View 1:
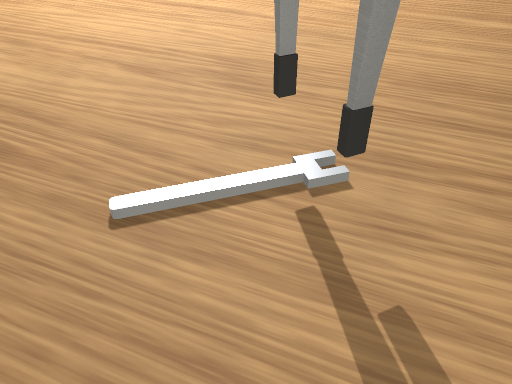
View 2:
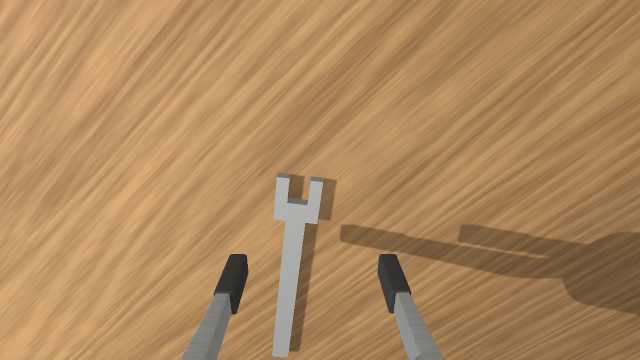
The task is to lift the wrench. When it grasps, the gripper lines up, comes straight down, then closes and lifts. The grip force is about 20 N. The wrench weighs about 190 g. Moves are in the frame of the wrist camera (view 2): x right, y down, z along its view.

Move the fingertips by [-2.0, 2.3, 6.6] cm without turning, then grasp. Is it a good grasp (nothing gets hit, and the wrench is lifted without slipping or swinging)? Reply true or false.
true
